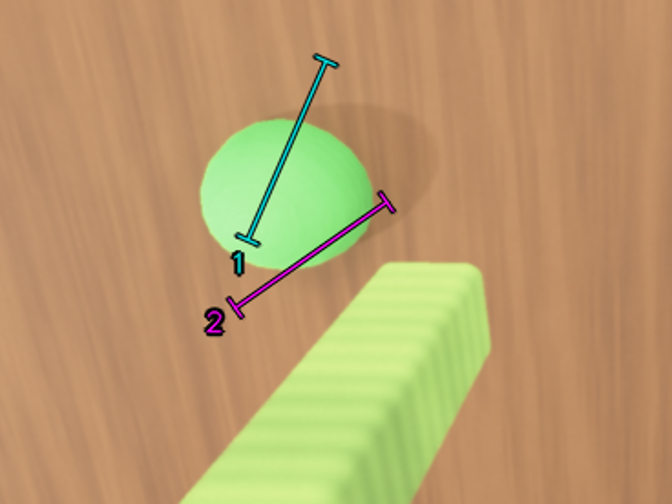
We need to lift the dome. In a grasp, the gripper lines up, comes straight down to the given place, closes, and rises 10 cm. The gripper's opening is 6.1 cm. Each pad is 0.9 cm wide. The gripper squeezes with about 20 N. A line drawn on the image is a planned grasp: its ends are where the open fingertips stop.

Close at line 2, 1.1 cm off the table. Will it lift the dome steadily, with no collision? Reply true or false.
false
